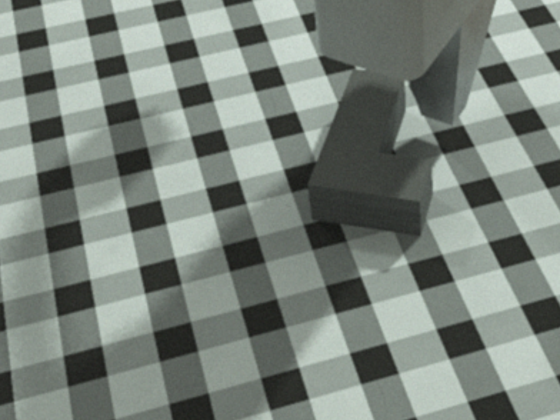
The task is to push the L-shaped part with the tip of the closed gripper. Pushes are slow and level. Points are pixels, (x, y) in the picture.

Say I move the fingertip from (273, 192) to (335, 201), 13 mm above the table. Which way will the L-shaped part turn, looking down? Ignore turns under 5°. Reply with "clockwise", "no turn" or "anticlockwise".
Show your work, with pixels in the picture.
In the picture, it goes mostly right.
The center of mass is at (368, 156).
The push's line passes below the center of mass.
Pushing right, below the center of mass, turns it counterclockwise.
Answer: anticlockwise
